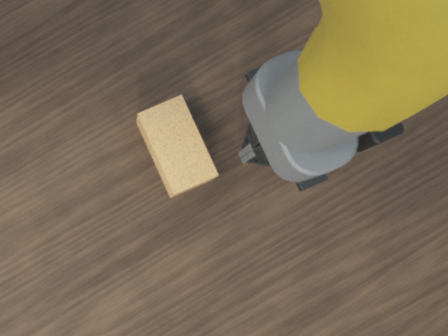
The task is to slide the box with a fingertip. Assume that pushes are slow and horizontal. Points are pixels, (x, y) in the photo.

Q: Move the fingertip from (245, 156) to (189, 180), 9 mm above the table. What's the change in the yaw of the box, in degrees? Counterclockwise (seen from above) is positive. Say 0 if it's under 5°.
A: -27

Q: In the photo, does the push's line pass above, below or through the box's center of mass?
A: Below it

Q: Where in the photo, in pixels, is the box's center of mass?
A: (175, 147)

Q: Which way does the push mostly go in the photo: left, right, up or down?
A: left
